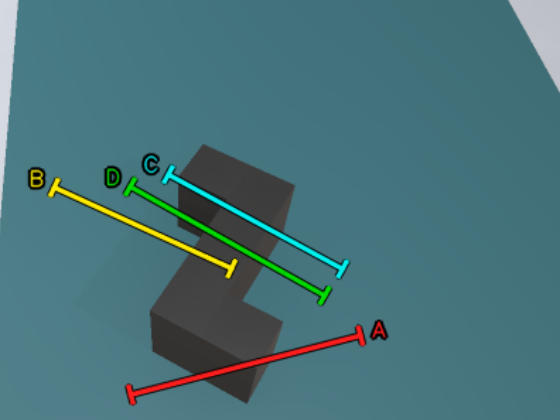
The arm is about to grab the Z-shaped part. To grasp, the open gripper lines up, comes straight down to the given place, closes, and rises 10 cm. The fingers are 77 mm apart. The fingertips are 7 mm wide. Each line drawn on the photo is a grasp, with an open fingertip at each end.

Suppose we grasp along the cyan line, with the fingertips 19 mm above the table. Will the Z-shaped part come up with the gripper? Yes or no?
Yes
